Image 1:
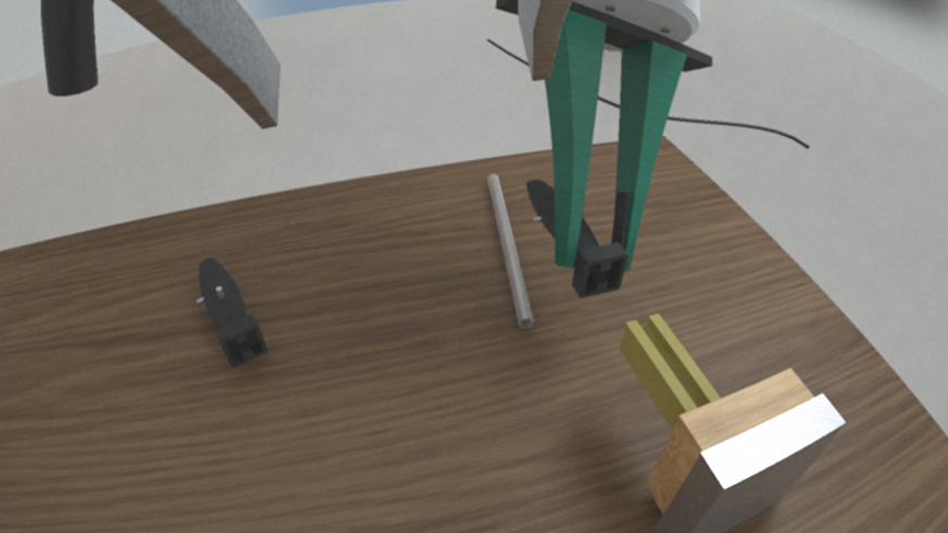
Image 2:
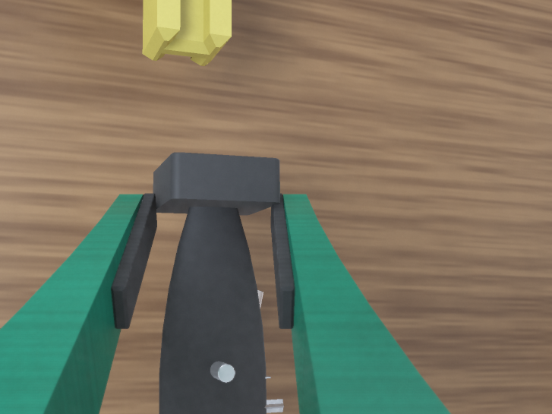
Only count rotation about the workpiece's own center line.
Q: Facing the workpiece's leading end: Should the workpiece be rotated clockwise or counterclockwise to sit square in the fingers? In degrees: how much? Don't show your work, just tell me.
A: 18 degrees clockwise

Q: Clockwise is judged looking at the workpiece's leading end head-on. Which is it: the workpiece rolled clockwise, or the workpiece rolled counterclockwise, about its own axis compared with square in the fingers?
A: Counterclockwise

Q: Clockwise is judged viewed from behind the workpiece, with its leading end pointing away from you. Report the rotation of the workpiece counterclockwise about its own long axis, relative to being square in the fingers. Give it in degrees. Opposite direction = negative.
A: -18
